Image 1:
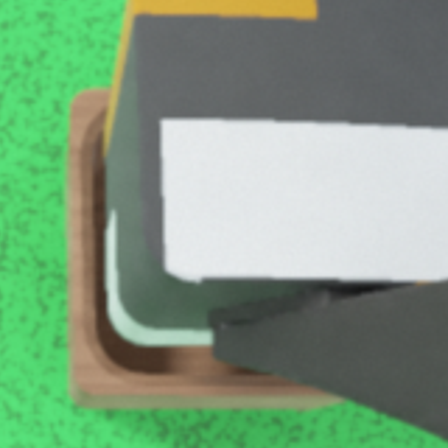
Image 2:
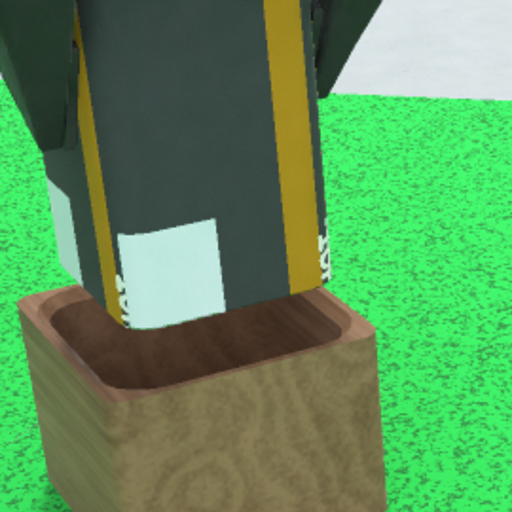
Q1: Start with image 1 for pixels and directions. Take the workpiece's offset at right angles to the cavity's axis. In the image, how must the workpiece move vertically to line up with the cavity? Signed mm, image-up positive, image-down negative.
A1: -1.3 mm
